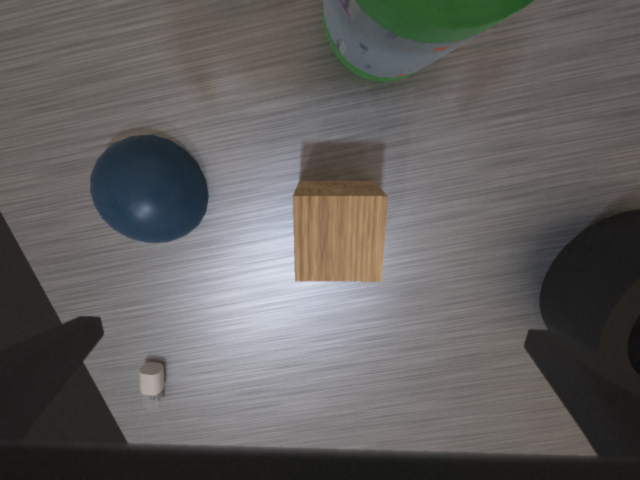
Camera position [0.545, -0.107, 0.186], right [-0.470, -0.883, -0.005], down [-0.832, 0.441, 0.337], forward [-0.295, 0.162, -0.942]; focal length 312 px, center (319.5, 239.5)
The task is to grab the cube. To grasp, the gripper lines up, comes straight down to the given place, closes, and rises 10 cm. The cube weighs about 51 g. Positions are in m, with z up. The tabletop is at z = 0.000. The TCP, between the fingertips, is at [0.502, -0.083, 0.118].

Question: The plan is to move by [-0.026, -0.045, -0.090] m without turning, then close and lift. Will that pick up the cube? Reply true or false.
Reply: false

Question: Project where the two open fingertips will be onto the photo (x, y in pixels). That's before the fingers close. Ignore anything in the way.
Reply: [311, 227] and [517, 233]

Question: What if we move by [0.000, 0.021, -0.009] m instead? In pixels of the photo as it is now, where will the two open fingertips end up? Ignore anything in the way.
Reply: [69, 334] and [437, 344]

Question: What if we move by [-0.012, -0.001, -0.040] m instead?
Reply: [193, 285] and [474, 293]

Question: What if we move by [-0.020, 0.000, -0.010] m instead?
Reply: [167, 354] and [524, 365]
